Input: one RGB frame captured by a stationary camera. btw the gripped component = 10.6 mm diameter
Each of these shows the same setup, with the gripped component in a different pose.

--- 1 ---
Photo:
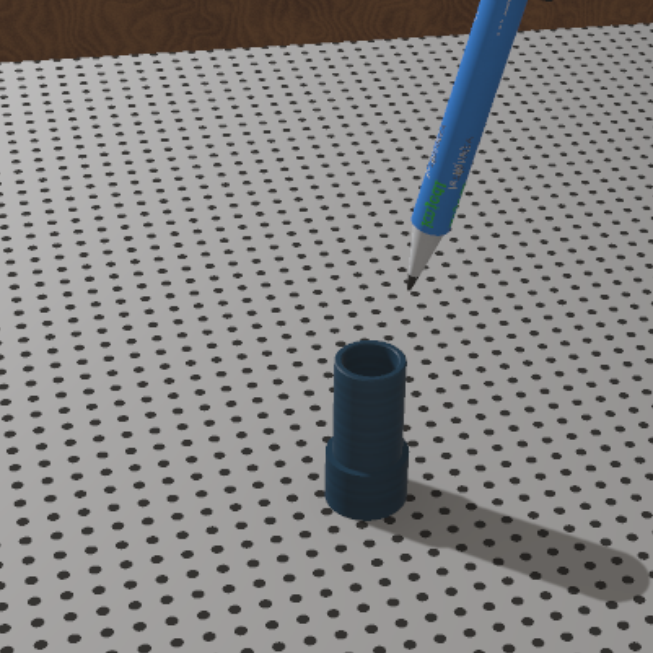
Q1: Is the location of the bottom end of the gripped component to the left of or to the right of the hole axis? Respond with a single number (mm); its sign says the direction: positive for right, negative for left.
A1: 9.6

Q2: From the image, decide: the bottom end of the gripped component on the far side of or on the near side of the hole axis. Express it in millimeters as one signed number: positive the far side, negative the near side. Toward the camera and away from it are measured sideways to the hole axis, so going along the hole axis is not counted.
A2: -7.7

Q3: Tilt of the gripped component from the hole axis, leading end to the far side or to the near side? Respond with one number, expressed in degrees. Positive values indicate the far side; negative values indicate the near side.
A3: 4.0

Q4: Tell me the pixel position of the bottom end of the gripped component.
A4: [408, 289]

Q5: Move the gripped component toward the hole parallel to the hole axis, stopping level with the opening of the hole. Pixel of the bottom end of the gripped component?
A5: [404, 376]

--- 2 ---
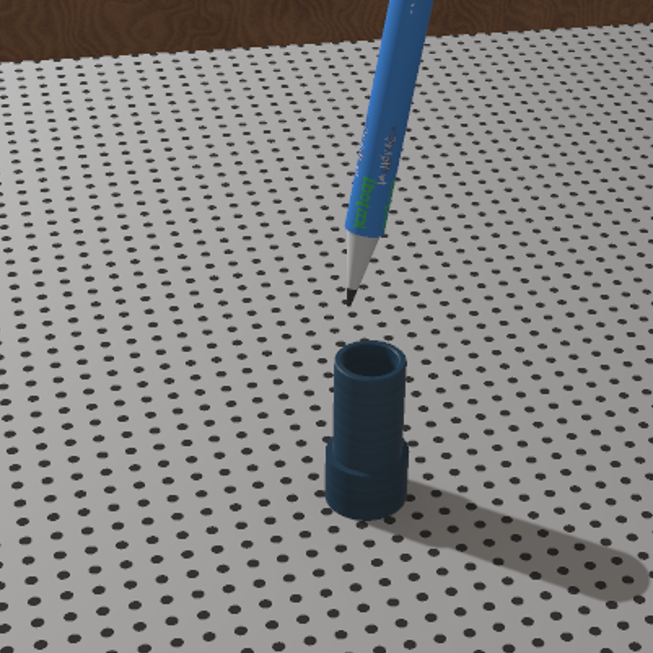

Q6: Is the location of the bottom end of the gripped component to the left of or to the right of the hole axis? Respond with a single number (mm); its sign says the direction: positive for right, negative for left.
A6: -6.4

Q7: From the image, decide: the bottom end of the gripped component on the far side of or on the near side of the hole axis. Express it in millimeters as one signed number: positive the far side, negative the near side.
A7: -11.0

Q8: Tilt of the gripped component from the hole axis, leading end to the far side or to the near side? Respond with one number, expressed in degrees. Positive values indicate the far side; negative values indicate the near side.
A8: -9.4

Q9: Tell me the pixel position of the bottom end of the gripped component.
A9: [348, 306]

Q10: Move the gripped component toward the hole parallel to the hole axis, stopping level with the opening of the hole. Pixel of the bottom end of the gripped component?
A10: [346, 381]

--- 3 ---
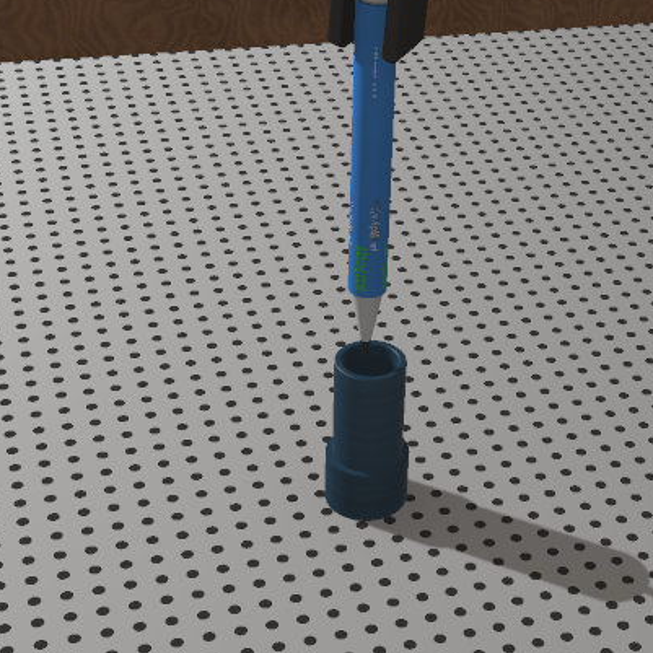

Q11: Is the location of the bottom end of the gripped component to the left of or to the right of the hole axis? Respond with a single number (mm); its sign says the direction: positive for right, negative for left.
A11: -1.6

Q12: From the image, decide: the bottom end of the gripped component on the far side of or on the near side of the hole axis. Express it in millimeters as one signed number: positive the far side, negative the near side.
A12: -0.3

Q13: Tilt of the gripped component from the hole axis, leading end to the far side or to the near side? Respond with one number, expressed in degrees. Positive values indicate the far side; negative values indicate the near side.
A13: 0.0

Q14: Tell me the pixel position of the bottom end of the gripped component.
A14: [365, 355]

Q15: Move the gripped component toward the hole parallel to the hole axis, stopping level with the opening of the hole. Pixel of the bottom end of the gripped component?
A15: [364, 359]

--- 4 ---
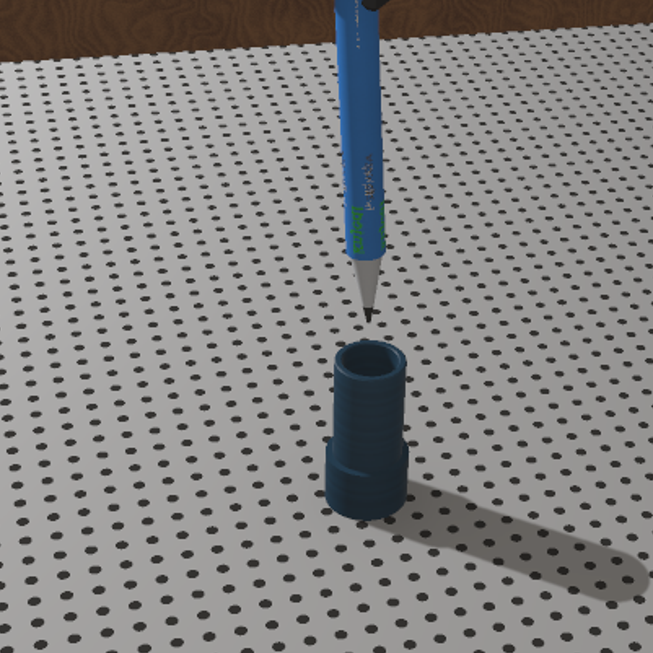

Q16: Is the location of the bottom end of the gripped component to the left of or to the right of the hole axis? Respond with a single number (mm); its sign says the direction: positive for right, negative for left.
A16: -0.9

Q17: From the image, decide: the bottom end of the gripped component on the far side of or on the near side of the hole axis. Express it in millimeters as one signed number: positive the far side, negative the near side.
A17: -3.8

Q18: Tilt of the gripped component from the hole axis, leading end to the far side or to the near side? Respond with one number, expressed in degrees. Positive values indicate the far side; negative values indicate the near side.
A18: -2.2

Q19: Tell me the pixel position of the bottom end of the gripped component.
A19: [368, 322]

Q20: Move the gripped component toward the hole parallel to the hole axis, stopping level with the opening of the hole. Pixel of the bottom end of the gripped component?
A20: [367, 367]

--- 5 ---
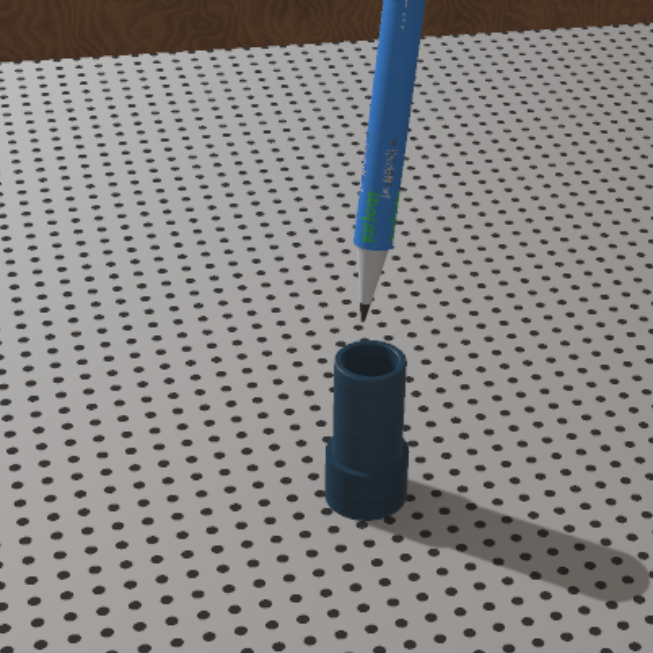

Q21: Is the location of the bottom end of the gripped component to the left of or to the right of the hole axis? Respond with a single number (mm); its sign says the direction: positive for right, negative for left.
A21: -2.5

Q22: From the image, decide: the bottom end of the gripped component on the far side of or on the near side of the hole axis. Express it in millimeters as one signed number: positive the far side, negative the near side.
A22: -5.0

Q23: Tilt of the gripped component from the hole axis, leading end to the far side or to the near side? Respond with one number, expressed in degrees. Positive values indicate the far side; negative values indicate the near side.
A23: -12.7

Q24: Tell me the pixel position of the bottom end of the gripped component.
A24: [362, 321]

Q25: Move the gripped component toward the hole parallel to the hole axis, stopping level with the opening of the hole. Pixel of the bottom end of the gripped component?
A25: [361, 369]

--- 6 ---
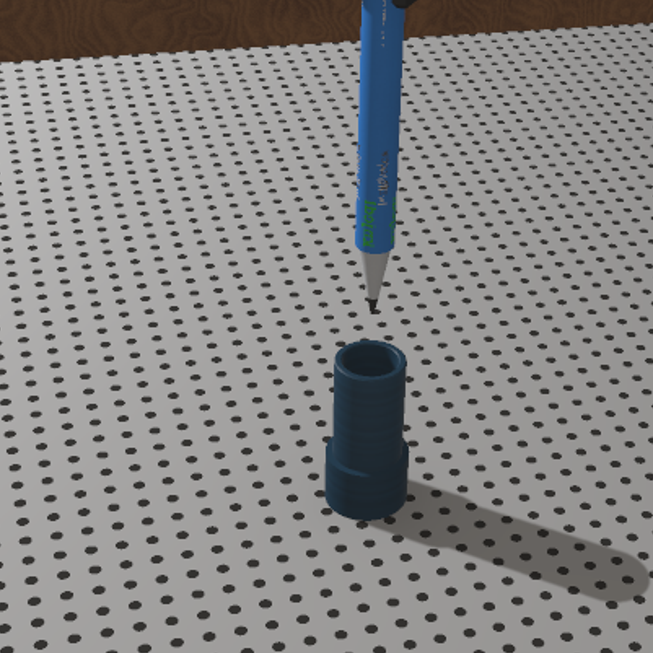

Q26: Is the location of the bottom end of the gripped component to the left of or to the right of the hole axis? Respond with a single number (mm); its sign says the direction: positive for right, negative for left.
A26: 0.0

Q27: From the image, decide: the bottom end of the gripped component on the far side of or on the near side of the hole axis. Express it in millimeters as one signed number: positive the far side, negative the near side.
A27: 0.0

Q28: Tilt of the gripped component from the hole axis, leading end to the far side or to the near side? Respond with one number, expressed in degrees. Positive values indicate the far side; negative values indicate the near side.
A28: 0.0

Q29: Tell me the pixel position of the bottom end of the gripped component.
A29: [372, 313]

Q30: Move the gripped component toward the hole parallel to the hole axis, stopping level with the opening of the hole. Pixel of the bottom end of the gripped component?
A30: [370, 359]

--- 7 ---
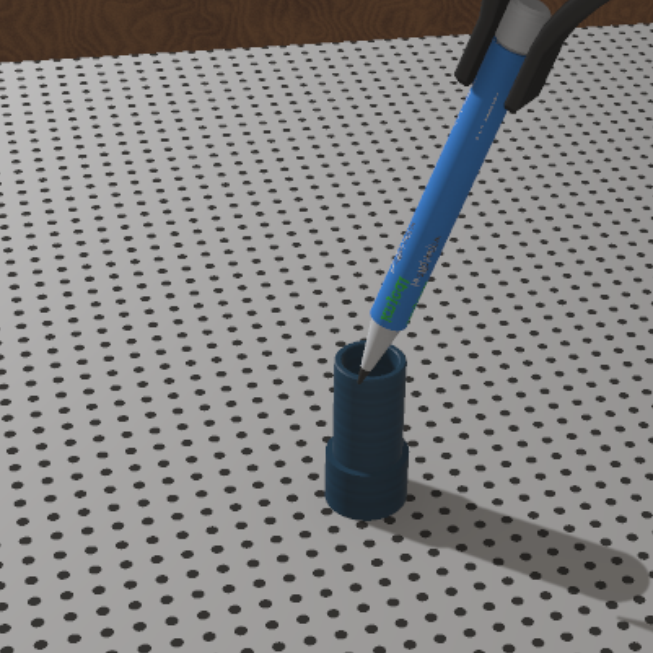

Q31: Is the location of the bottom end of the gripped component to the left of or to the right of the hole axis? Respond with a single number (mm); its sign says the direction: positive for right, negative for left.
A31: -3.0

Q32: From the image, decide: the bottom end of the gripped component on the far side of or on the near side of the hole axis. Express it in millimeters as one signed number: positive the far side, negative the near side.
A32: -14.1

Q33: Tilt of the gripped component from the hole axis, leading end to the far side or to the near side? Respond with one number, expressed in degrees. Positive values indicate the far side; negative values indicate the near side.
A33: -1.3

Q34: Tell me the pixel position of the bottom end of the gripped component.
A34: [359, 383]

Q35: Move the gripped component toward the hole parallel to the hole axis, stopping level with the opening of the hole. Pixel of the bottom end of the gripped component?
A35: [358, 388]

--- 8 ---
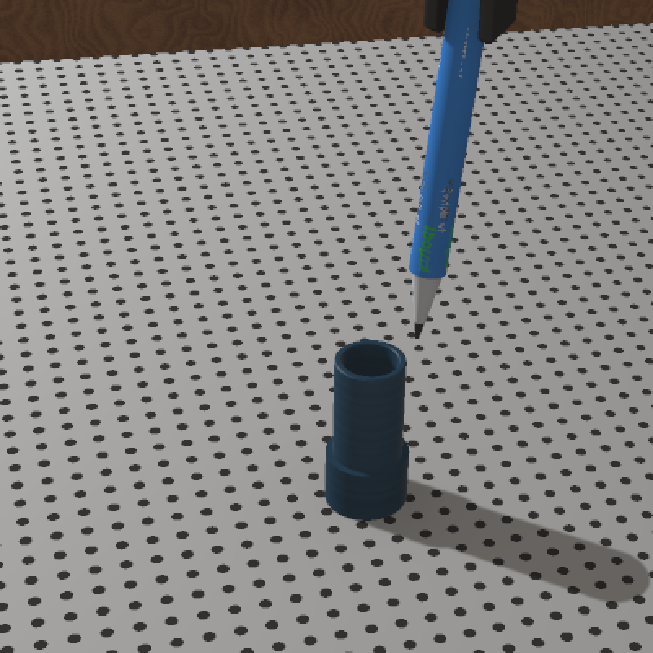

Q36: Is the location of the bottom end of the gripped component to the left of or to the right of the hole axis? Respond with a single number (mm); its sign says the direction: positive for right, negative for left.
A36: 12.8

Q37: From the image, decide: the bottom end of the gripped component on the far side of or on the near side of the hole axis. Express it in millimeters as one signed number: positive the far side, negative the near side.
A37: 5.7

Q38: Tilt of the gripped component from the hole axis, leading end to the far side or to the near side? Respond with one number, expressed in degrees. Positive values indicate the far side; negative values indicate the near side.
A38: -2.9

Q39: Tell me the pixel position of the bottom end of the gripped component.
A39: [417, 338]

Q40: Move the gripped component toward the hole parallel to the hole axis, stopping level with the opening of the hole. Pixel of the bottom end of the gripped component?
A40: [416, 349]
